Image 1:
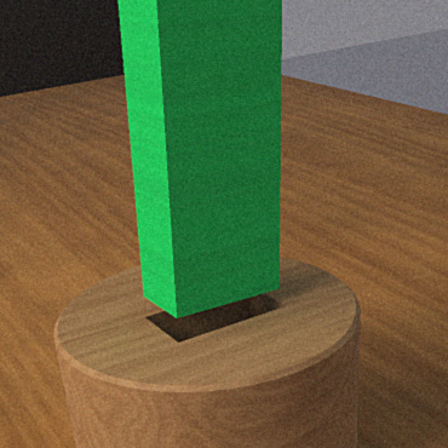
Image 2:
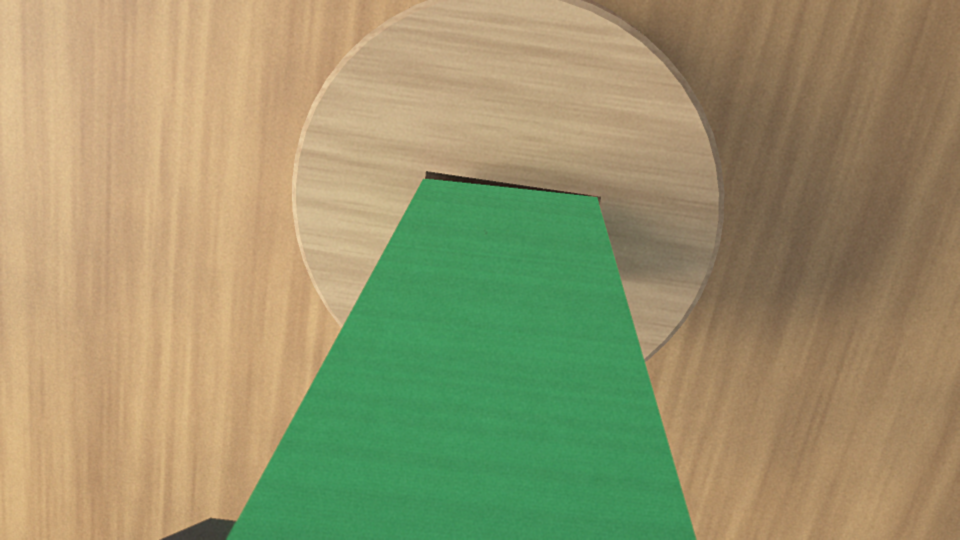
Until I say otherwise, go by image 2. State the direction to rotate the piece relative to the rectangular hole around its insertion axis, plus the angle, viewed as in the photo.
clockwise, 2°

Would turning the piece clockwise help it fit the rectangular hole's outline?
Yes.

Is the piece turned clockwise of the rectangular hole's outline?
No.

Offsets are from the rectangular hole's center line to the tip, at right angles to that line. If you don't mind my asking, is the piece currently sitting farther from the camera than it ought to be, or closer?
closer

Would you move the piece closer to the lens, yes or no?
No

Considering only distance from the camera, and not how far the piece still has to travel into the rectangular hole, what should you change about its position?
Move it farther from the camera

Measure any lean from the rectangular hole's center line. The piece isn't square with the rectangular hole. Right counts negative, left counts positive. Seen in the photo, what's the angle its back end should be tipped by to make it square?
3°

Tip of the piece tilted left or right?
Left
